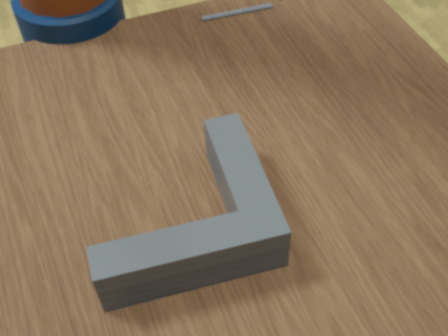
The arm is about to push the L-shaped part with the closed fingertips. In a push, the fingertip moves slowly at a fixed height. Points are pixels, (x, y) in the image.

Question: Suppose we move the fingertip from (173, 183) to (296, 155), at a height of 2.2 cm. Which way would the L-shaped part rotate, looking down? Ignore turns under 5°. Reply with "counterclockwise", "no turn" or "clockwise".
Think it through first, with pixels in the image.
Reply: In the image, it goes mostly right.
The center of mass is at (212, 221). Projected to the push's height, it's at (212, 214).
The push's line passes above the center of mass.
Pushing right, above the center of mass, turns it clockwise.
Answer: clockwise
